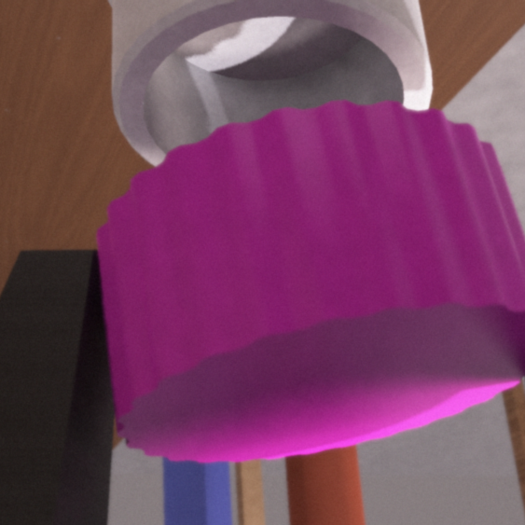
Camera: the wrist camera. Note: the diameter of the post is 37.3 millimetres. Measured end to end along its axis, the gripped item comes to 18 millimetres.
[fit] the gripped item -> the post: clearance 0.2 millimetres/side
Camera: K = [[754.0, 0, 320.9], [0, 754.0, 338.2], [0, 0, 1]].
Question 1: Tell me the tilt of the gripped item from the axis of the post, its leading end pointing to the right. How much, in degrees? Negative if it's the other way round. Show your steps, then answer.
Leading end at [303, 234]
10 mm back along its center line: [323, 321]
If it were straight, that would be at [312, 322]
The difference has a component of 11.1 px to the right
At about 10.0 px/mm, that's 11.1 / 10.0 = 1.1 mm
Its tail end leans asin(1.1 / 10) = 6° that way, so its leading end points to the left
So: -6

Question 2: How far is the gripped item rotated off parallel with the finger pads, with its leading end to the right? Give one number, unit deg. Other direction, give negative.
-11

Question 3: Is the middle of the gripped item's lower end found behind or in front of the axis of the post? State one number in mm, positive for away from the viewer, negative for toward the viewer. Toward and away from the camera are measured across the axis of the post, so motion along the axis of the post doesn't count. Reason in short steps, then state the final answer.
Leading end at [303, 234], post at [275, 115]
Gap along the axis ≈ 18.4 mm
Pushed straight on, it lands at [289, 92]
Its miss has a component of 21.5 px toward the viewer
Scale that way ≈ 5.65 px/mm
Offset = 21.5 / 5.65 = 3.8 mm
So: -3.8

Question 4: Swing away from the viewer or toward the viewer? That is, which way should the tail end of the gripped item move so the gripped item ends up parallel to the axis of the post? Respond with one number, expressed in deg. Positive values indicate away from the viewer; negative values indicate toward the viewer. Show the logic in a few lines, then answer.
Leading end at [303, 234]
10 mm back along its center line: [323, 321]
If it were straight, that would be at [312, 322]
The difference has a component of 0.3 px away from the viewer
At about 3.82 px/mm, that's 0.3 / 3.82 = 0.1 mm
Its tail end leans asin(0.1 / 10) = 1° that way, so its leading end points toward the viewer
So: -1
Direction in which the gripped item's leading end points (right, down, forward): [-0.21, -0.91, 0.35]
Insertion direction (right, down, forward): [-0.10, -0.93, 0.36]
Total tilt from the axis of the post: 6°
